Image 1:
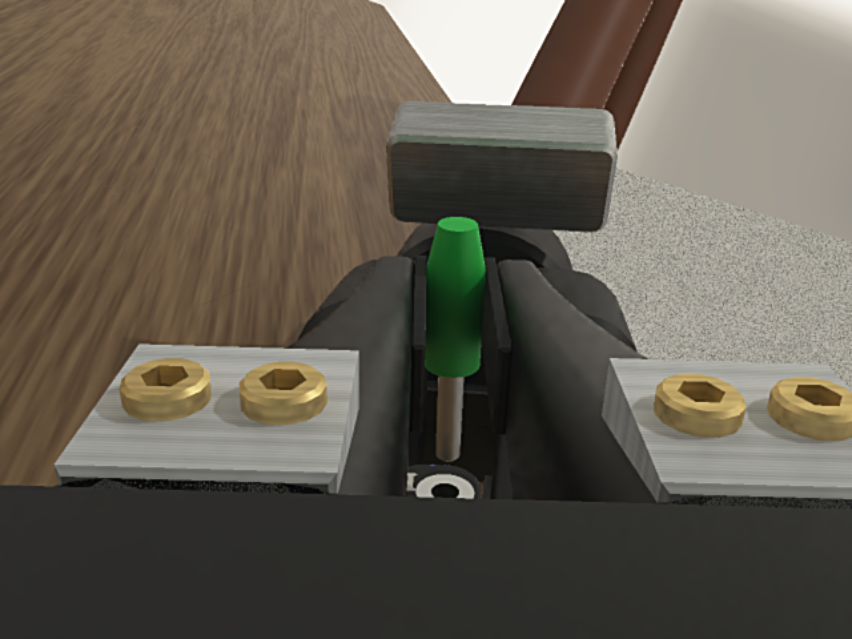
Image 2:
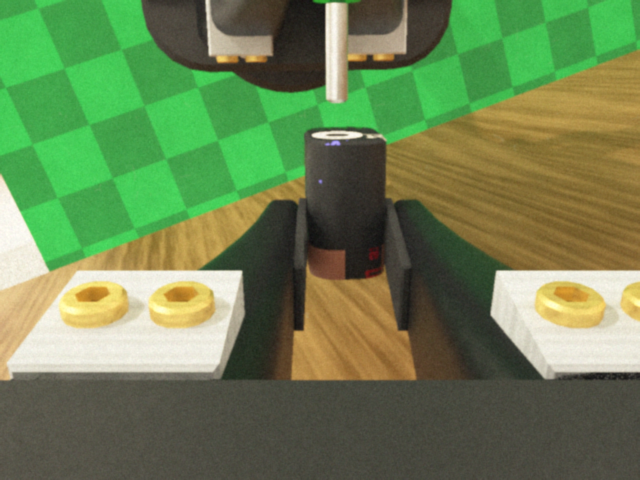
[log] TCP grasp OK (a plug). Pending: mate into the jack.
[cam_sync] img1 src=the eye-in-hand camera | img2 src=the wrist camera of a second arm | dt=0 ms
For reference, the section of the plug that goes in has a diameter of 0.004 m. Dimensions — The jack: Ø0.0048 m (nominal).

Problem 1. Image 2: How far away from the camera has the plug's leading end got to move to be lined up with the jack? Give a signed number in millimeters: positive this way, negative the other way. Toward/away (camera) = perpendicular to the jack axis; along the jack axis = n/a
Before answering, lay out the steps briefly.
Image 2: tip at (337,102), jack at (337,135)
Image 1: tip at (447,456), jack at (445,491)
Let g be the gap along the axis, d the offset away from image 2's camera, and s the offset to the right in image 2
s ≈ 0.0 mm
In image 2 it looks 6.1 mm out along the axis: 0.99 g + 0.14 d = 6.1
In image 1 it looks 5.7 mm out along the axis: 0.8 g - 0.6 d + 0.05 s = 5.7
Solving: g = 6.3 mm, d = -1.1 mm
Answer: 1.1
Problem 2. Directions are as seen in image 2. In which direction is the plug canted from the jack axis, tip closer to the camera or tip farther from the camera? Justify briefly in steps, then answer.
If it were straight, the plug would be seen about 85° from end-on
It's seen about 88° from end-on
Its rear end leans 88 - 85 = 3° farther from the camera, so its tip points closer to the camera
Answer: closer
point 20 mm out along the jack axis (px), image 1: (450,387)
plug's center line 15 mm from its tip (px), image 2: (336,18)
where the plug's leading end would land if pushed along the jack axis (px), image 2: (337,136)
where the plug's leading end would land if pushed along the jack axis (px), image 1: (446,487)
